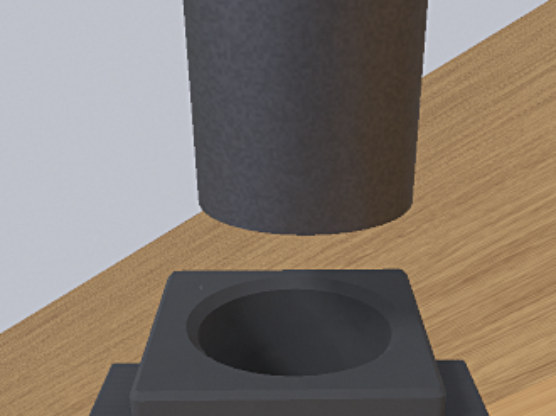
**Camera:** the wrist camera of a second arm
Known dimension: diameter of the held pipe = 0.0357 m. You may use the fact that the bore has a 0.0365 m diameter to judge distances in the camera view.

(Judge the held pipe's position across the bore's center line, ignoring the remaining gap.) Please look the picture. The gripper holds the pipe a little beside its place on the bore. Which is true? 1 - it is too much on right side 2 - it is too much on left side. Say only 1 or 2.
1
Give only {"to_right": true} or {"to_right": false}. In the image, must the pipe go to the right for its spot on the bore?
{"to_right": false}
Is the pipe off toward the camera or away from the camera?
toward the camera
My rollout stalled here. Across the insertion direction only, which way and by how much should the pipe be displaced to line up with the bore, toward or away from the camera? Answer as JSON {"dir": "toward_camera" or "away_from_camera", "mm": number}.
{"dir": "away_from_camera", "mm": 2.3}
